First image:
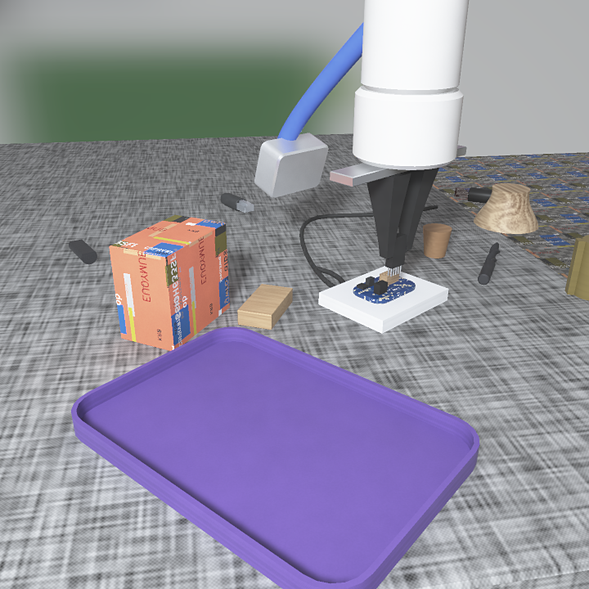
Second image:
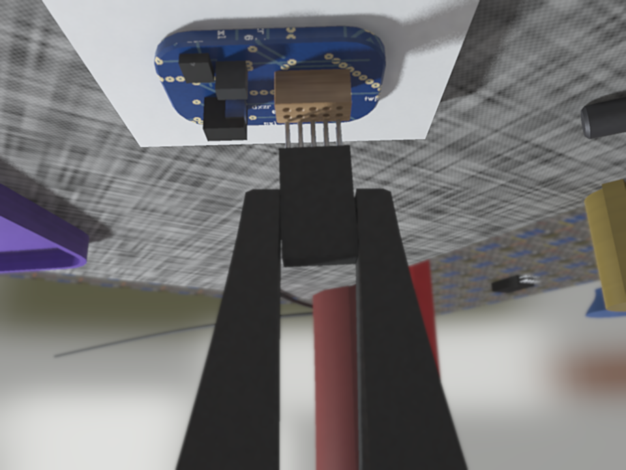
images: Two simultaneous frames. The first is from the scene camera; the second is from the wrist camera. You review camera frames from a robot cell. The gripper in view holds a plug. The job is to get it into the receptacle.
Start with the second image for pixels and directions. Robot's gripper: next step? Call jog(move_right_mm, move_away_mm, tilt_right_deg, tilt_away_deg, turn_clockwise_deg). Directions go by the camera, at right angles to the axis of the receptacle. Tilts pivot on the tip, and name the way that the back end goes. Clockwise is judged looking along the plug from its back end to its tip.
jog(0.2, -4.2, -1, 1, -1)
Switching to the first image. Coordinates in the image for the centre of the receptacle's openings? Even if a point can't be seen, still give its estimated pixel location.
[389, 272]
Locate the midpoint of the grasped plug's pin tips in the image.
[394, 274]
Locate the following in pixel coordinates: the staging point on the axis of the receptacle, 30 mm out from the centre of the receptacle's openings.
[392, 232]
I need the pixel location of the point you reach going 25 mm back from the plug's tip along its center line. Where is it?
[396, 240]
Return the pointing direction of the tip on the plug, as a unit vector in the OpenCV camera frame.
[-0.01, 0.92, 0.40]
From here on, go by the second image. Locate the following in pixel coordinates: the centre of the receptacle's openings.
[313, 112]
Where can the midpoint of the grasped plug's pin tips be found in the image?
[312, 125]
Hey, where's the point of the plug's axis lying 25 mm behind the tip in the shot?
[319, 243]
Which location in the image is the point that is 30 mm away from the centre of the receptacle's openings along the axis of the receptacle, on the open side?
[317, 262]
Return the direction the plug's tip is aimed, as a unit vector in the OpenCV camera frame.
[-0.04, -0.94, 0.34]
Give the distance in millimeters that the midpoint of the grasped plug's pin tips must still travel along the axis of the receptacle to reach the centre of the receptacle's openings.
0 mm
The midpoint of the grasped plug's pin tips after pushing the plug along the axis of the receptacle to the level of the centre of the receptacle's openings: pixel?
[312, 124]
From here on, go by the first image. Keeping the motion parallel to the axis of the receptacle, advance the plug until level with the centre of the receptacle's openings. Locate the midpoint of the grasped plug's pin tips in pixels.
[394, 274]
